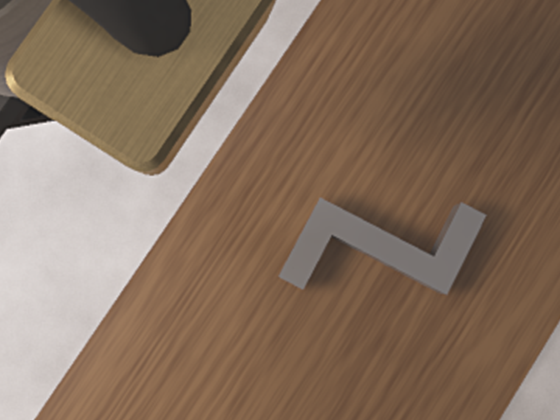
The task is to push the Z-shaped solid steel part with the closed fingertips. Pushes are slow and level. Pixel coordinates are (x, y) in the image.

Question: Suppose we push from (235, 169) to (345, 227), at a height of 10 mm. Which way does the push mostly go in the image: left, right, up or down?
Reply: right

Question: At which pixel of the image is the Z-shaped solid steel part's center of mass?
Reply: (380, 246)

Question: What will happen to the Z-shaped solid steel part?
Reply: It slides along with almost no turn.
